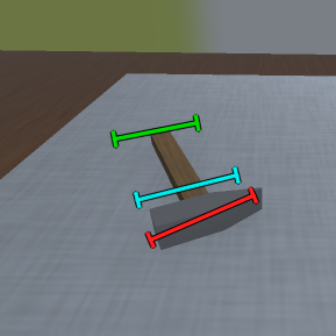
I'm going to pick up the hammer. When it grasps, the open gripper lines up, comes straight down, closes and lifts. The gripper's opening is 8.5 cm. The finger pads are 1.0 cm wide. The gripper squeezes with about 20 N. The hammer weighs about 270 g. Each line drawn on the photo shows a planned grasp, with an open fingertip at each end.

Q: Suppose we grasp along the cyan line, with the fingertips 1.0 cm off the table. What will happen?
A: It's held firmly, and lifts cleanly.
